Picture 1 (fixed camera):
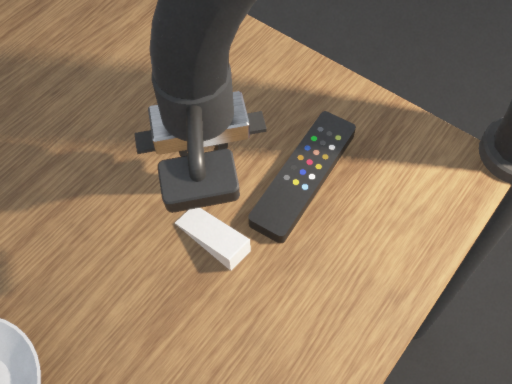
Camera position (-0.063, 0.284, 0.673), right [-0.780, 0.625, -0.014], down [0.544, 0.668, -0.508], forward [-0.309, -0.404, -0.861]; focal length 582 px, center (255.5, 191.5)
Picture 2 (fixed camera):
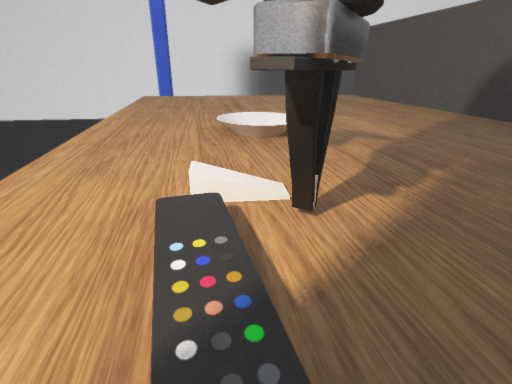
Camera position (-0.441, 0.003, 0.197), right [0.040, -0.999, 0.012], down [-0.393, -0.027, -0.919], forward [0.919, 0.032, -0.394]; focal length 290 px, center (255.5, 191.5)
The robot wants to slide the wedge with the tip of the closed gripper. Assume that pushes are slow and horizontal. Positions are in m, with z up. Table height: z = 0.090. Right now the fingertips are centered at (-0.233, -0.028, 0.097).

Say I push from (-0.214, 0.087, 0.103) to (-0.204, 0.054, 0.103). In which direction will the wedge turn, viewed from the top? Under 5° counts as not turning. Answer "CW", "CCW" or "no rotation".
no rotation
